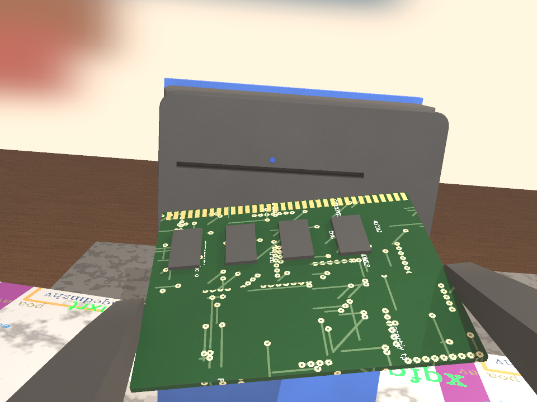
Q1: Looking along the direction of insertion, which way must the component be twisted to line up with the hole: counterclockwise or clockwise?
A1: clockwise
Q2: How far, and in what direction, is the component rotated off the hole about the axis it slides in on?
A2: 9 degrees counterclockwise
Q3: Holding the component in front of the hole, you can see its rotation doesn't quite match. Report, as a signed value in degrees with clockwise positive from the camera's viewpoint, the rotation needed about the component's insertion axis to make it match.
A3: +9 degrees
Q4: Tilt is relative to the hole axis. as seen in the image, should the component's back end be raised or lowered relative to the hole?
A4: it should be raised.
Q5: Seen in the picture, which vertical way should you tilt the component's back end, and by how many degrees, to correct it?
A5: Up, 20°
